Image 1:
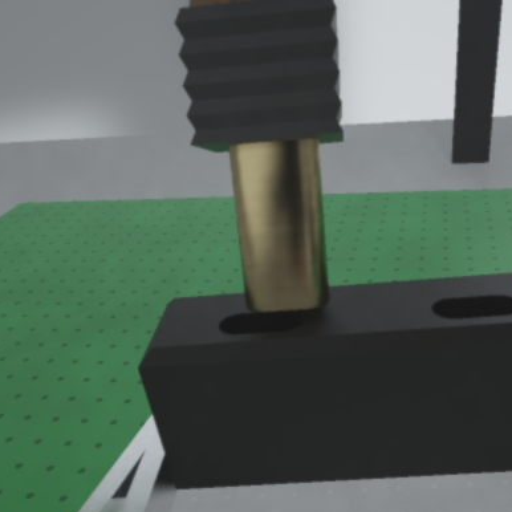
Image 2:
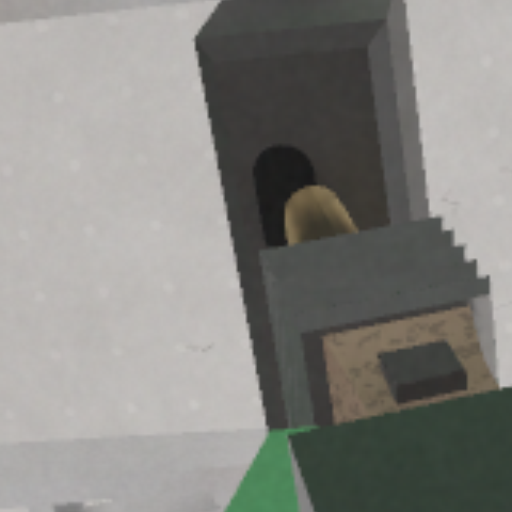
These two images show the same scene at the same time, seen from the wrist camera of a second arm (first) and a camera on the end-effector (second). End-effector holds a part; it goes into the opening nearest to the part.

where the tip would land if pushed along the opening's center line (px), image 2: [317, 238]
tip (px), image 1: [288, 306]
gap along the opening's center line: 1.0 mm
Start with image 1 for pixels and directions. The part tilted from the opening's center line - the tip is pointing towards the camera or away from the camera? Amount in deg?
17 degrees towards
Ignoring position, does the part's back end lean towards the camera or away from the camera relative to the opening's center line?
away
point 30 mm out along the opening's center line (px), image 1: [223, 86]
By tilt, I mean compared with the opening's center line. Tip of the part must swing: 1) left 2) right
2
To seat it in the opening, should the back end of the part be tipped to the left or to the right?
left
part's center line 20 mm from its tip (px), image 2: [361, 326]
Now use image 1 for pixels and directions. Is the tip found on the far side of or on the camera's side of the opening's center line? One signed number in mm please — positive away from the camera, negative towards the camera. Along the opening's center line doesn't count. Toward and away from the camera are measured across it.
1.8
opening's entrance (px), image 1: [261, 322]
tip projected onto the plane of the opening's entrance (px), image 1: [288, 312]
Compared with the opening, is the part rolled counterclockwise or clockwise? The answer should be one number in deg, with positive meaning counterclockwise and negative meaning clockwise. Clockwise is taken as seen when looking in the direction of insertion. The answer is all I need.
-1
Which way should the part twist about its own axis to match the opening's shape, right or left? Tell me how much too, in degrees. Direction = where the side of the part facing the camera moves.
1 degree right
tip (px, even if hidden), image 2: [316, 241]
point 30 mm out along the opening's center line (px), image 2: [239, 348]
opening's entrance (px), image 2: [288, 204]
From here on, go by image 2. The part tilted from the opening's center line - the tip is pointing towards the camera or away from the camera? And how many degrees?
7 degrees away
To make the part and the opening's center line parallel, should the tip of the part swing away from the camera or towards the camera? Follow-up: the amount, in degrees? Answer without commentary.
7 degrees towards
